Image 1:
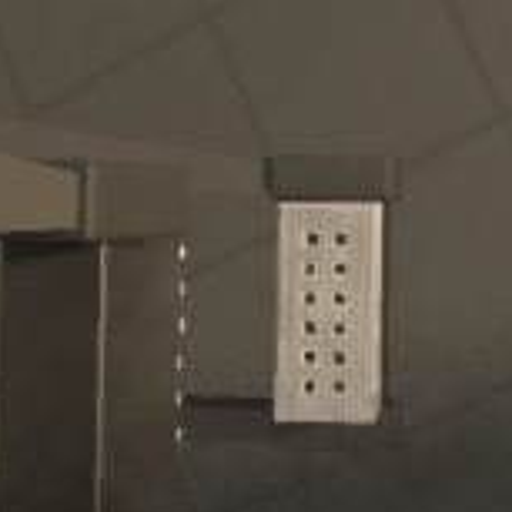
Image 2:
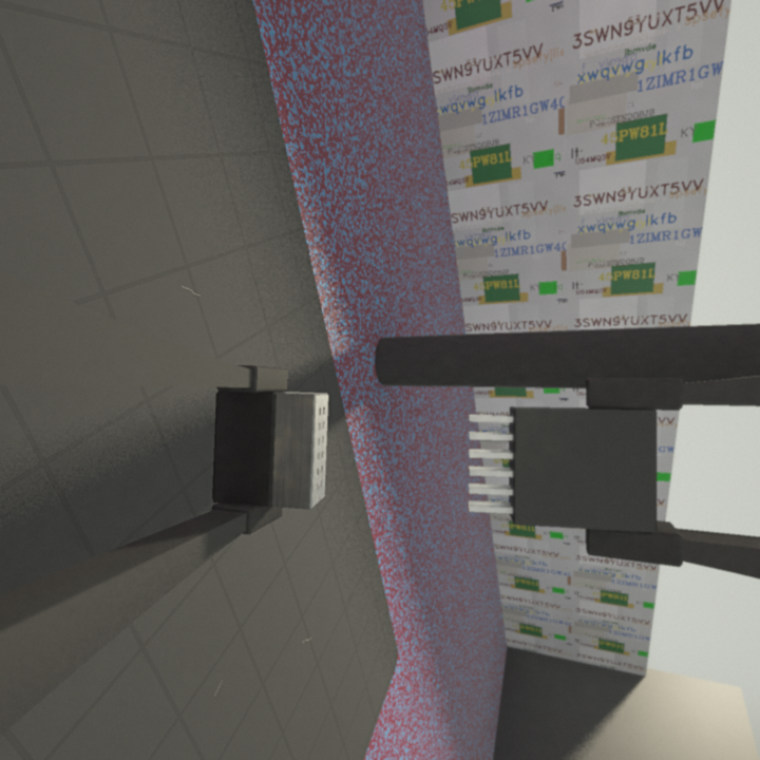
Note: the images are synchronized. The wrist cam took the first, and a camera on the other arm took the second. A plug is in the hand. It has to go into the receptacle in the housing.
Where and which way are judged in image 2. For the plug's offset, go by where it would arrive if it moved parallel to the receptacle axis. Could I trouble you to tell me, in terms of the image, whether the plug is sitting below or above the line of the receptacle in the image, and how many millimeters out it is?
Below, 1 mm

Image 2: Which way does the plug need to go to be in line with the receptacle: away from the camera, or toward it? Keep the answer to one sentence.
It needs to go away from the camera.
